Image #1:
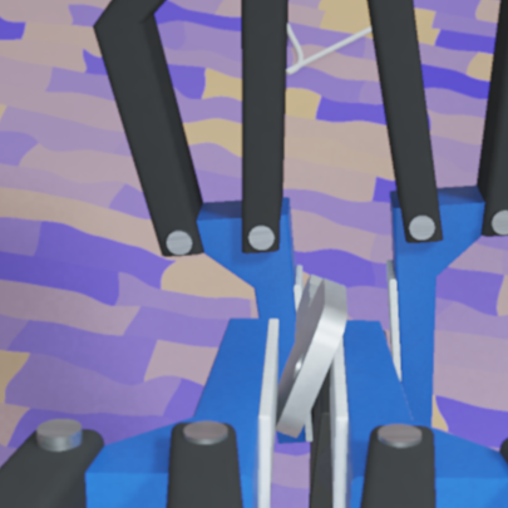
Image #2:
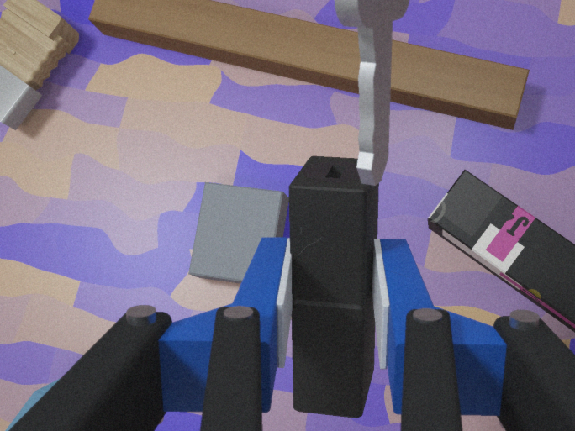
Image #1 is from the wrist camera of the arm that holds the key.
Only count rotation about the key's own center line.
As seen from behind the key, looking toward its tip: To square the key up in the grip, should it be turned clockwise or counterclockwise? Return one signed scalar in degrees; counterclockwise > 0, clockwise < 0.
+20
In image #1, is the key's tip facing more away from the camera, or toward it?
away
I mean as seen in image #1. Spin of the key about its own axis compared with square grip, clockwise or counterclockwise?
clockwise
